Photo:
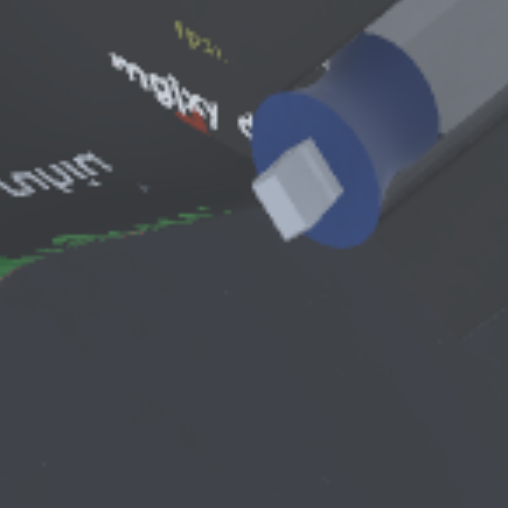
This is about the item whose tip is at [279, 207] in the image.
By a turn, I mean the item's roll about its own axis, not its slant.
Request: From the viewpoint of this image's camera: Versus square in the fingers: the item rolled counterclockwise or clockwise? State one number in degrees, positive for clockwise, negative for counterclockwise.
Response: 8
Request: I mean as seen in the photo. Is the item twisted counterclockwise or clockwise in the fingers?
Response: Clockwise
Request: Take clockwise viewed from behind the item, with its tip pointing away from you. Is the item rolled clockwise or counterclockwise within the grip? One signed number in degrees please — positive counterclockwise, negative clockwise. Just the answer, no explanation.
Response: 8
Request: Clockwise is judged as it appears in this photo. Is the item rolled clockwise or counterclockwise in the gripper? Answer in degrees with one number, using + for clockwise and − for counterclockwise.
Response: 8
